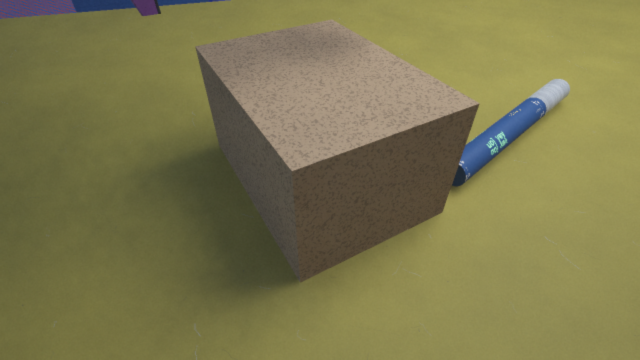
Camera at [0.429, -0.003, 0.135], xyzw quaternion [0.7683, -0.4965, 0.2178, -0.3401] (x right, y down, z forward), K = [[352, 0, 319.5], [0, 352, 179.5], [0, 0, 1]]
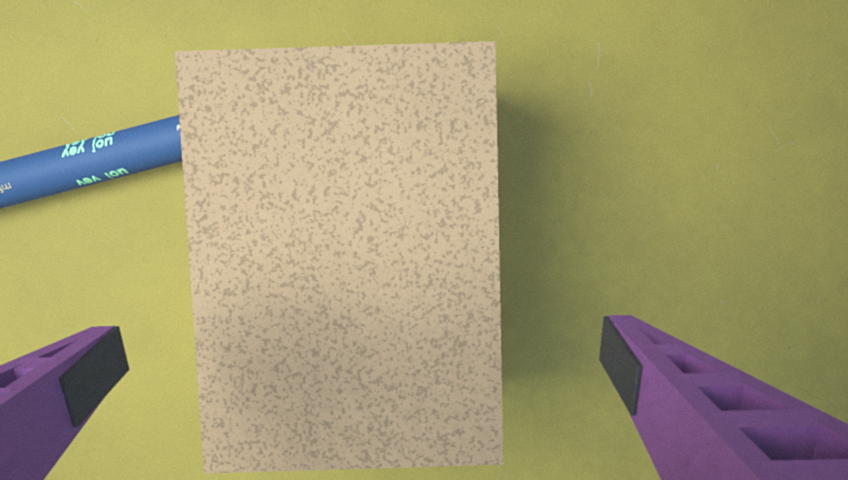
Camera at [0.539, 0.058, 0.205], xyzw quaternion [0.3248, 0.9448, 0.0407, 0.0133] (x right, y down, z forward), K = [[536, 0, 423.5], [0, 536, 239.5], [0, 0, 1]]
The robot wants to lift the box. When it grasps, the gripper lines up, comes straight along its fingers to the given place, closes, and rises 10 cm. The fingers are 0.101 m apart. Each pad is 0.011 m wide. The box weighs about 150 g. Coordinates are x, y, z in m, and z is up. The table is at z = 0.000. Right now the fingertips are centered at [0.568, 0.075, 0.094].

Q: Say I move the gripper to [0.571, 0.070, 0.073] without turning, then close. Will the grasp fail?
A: Yes

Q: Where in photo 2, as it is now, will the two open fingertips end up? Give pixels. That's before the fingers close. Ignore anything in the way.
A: [148, 313] and [550, 304]

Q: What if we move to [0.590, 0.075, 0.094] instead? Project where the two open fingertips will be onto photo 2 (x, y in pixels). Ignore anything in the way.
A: [49, 407] and [520, 397]

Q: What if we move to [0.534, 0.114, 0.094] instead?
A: [364, 388] and [836, 378]

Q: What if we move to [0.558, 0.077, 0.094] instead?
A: [167, 326] and [644, 316]

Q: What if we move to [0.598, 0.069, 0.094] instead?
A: [2, 408] and [473, 398]
